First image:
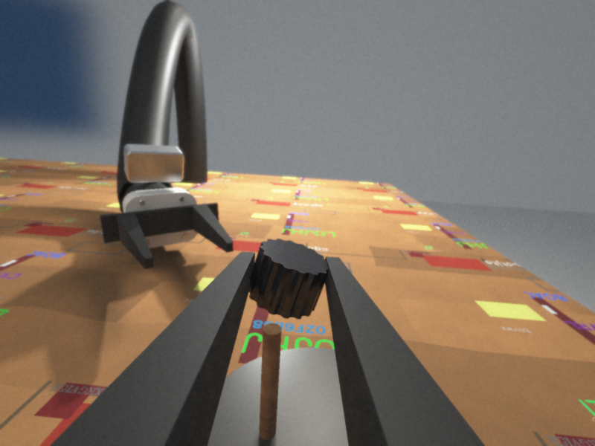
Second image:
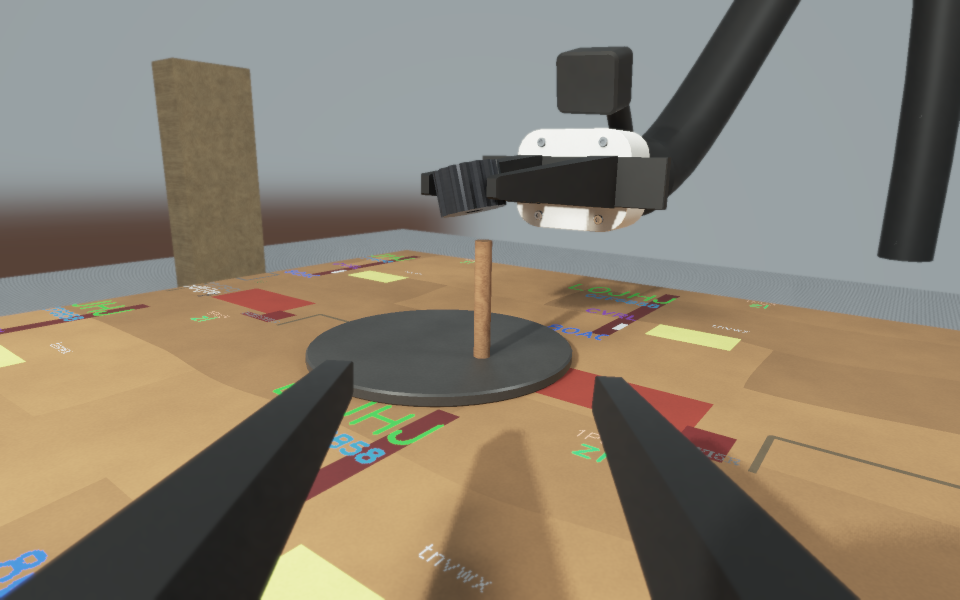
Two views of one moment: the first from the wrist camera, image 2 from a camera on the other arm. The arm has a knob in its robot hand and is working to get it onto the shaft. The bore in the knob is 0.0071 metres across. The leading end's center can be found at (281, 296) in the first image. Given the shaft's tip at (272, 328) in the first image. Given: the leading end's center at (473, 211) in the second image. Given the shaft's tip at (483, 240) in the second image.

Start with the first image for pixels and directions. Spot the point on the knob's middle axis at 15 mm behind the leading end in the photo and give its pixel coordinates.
(293, 260)

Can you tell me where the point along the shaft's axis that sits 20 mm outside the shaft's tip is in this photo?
(274, 279)

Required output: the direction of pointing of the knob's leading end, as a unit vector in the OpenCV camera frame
[-0.31, 0.91, 0.26]

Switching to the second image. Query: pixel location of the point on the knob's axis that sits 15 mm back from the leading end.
(466, 172)

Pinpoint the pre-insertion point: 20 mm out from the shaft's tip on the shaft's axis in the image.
(484, 189)

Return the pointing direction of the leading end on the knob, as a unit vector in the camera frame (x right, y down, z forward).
[0.19, 0.98, 0.09]

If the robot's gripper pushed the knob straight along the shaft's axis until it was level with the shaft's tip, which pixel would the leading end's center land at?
(473, 240)

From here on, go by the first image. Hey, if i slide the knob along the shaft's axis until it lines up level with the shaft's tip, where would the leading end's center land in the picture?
(279, 323)

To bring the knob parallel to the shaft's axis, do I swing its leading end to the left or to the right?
right

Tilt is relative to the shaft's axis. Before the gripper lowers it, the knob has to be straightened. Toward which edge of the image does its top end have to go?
Left

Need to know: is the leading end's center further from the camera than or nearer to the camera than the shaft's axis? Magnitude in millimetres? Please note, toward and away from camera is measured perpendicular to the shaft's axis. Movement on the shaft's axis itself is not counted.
further, 3.3 mm

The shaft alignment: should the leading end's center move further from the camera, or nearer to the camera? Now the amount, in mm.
nearer, 3.3 mm

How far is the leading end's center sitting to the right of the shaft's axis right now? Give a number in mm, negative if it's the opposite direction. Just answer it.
2.6

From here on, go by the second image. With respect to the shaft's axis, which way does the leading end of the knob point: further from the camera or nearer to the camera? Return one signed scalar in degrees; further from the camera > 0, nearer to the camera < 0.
-9
